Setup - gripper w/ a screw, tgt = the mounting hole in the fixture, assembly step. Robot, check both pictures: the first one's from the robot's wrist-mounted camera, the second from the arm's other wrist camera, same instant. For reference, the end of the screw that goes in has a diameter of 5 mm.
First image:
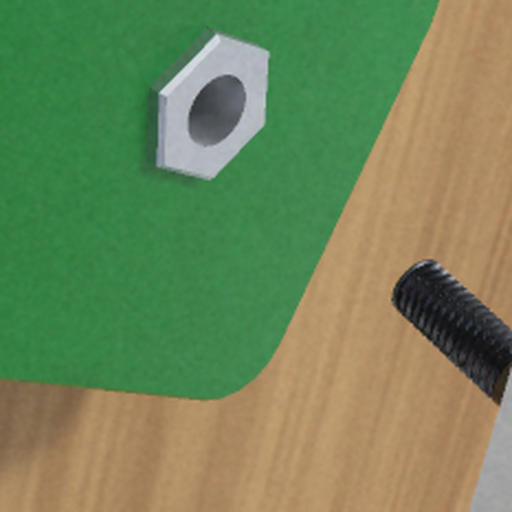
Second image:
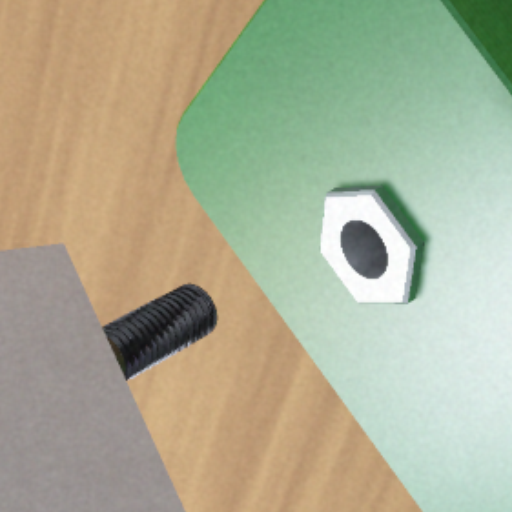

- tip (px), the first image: (415, 284)
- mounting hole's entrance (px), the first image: (217, 110)
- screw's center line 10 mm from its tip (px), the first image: (498, 362)
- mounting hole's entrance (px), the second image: (363, 249)
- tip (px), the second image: (196, 309)
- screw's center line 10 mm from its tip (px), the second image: (120, 350)
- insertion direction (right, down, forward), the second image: [0.65, -0.41, 0.64]
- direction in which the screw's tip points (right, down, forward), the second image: [0.55, -0.37, 0.75]
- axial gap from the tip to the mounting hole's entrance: 22.8 mm
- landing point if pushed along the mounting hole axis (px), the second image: (371, 215)
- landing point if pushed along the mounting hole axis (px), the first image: (211, 156)
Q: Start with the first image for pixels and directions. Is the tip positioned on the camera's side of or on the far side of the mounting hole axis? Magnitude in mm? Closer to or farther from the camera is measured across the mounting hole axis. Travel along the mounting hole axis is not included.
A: far side, 2.4 mm
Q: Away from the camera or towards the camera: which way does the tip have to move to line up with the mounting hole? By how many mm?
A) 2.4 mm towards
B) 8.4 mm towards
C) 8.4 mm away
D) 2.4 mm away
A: A
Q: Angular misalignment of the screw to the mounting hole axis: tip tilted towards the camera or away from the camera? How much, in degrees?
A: 0°
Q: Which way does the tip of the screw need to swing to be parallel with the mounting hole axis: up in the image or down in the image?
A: down
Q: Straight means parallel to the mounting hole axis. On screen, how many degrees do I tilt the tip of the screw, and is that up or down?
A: 9°, down
